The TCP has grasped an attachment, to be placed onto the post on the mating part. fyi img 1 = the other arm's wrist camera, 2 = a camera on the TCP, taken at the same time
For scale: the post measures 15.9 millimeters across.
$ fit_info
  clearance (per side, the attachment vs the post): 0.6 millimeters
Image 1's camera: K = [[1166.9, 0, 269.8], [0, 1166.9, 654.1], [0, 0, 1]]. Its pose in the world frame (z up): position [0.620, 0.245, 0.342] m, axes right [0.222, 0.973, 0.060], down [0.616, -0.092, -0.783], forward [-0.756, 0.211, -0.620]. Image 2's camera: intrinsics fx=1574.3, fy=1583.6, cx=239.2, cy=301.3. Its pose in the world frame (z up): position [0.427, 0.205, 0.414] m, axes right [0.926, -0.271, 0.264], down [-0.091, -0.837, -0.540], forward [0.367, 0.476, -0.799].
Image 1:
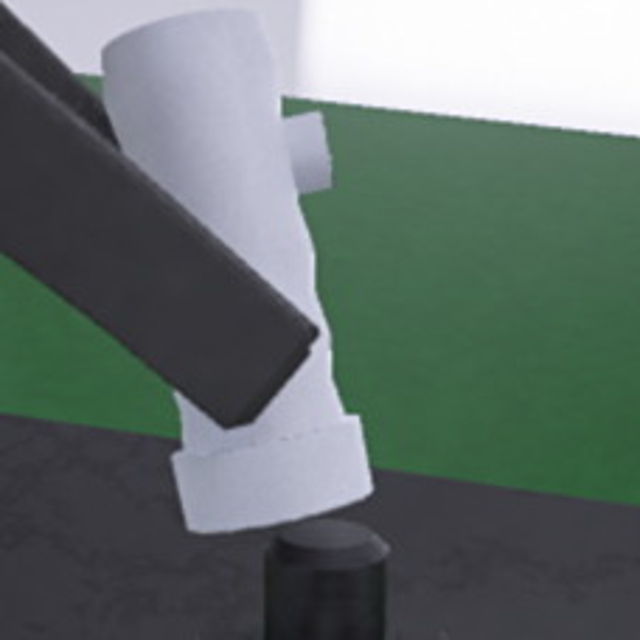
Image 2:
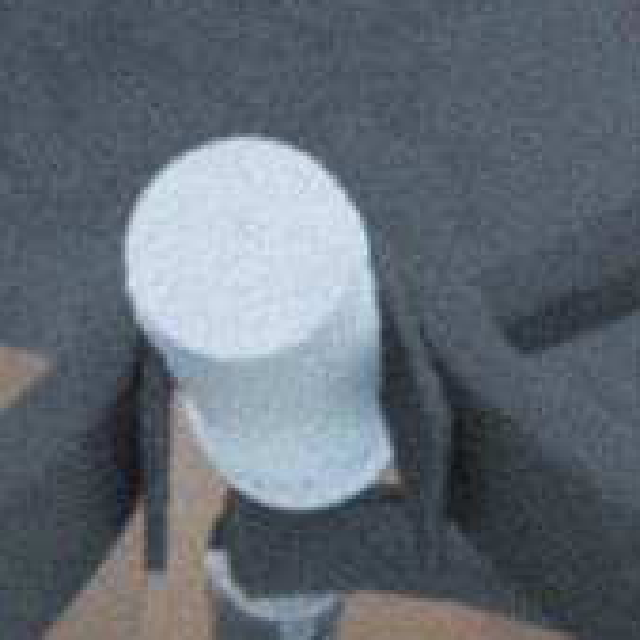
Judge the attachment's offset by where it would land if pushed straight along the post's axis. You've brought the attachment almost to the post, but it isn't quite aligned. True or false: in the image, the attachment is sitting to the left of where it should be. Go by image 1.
True

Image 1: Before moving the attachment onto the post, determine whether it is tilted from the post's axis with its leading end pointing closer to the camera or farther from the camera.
Closer

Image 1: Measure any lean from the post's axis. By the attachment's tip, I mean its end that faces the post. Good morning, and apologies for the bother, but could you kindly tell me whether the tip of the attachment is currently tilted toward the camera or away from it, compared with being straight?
Toward

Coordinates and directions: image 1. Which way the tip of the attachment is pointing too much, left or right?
It points too much to the right.

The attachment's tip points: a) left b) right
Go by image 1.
b
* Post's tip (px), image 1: [326, 533]
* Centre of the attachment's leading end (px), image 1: [279, 509]
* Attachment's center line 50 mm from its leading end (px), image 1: [190, 83]
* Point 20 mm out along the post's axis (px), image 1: [329, 372]
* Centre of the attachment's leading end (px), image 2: [300, 406]
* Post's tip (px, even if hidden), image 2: [299, 372]
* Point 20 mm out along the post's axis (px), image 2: [307, 286]
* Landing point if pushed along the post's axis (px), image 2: [299, 417]
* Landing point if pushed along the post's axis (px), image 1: [279, 532]
